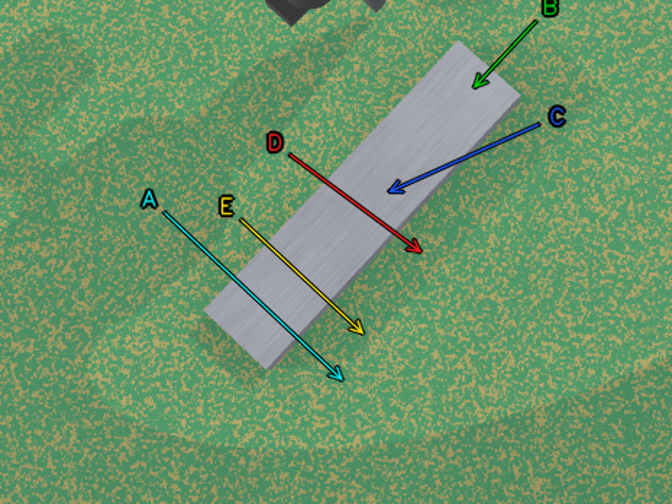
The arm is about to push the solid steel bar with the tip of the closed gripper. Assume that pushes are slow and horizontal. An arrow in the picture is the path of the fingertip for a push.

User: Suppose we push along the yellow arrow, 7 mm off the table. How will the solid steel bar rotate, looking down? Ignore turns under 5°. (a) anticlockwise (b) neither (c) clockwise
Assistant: a
